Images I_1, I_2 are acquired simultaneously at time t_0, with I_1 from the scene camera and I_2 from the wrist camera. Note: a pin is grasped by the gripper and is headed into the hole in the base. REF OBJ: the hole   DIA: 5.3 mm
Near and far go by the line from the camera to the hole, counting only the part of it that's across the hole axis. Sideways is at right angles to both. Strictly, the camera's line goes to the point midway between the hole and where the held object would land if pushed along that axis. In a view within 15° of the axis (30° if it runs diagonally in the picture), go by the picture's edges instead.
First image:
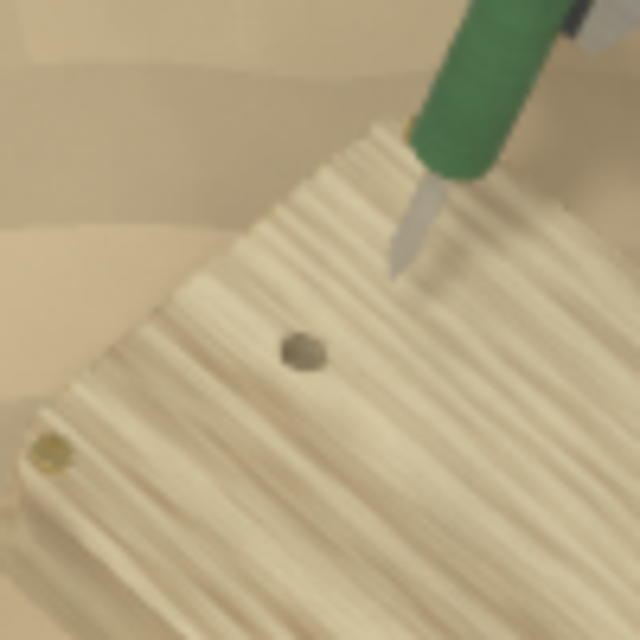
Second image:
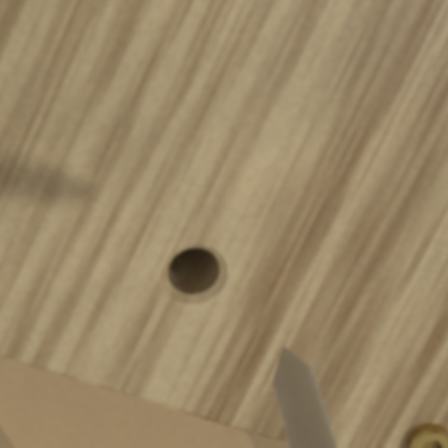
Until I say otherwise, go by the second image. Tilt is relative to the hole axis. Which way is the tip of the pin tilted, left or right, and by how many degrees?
Right, 2 degrees
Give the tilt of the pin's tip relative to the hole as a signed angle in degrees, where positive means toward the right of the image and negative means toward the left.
+2°
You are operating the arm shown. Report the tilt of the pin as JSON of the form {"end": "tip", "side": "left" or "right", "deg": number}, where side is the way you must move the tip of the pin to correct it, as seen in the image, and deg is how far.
{"end": "tip", "side": "left", "deg": 2}
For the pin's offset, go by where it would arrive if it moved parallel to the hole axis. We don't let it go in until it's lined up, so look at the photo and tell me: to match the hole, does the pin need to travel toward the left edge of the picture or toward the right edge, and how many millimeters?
Toward the left edge, 5.8 mm
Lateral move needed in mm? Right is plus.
-5.8 mm
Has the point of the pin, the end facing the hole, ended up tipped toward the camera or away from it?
Away from it
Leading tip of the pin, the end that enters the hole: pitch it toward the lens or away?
Toward the lens
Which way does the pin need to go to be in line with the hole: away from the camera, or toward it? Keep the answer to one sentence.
It needs to go away from the camera.
